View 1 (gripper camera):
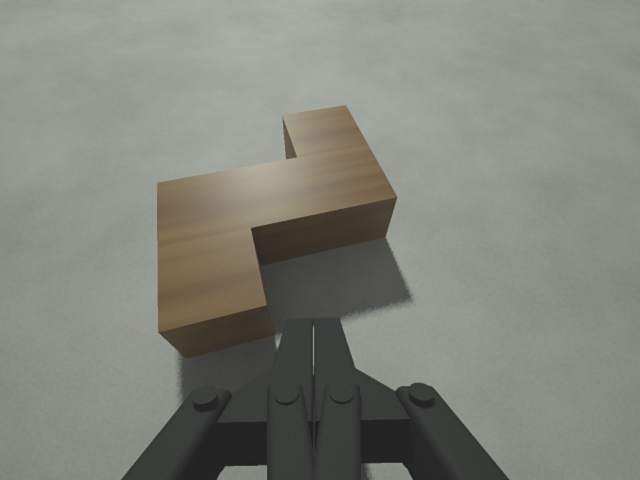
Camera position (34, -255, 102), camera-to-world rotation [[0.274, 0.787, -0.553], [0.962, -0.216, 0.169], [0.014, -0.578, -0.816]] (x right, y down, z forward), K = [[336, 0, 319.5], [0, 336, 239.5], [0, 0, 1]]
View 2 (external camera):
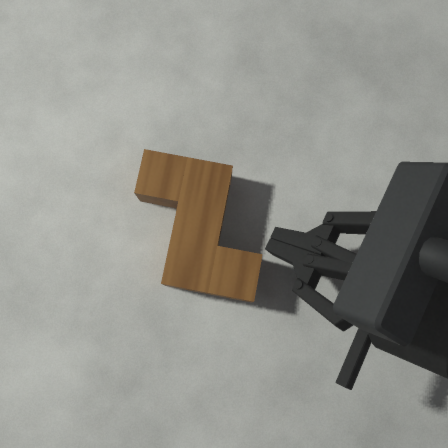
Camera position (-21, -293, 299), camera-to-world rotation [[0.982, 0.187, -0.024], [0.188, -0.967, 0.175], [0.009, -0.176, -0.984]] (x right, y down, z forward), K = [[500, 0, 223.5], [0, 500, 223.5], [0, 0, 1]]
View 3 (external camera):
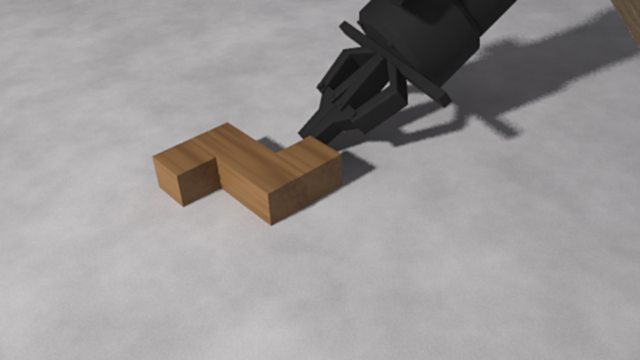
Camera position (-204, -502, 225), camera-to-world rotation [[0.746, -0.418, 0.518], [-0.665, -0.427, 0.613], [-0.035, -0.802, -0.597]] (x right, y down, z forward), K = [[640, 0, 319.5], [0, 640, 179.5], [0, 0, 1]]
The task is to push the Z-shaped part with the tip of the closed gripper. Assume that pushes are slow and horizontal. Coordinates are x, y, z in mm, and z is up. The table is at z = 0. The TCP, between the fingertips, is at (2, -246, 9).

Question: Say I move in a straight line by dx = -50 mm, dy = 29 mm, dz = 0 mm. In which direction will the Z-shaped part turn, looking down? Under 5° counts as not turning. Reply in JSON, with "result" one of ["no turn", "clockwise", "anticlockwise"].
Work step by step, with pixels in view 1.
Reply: The push goes from (313, 334) to (351, 190).
In view 1, it goes mostly up.
The center of mass is at (278, 211). Projected to the push's height, it's at (279, 215).
The push's line passes right of the center of mass.
Pushing up, right of the center of mass, turns it counterclockwise.
Answer: {"result": "anticlockwise"}

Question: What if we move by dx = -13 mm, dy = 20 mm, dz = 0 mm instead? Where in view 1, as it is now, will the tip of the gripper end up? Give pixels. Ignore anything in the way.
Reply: (364, 279)
